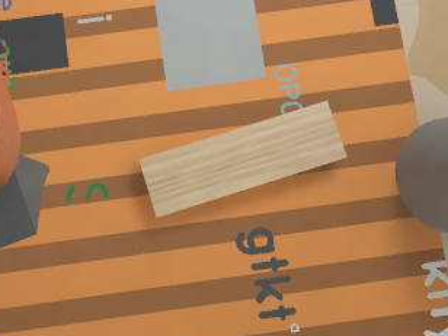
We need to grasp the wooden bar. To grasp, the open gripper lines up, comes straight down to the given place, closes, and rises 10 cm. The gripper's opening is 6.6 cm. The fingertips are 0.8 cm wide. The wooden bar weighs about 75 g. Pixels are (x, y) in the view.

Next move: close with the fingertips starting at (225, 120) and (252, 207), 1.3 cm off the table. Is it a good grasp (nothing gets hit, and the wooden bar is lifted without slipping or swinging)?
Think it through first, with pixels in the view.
Way in: clear.
The fingers overlap it by 0.7 cm from their tips.
Width at the pads: 4.2 cm
Once gripped, the pads press on it head-on.
Weight: about 75 g
Center of mass: (240, 158), 0.3 cm horizontally from the middle of where it's gripped
The pads can hold that.
Answer: Yes
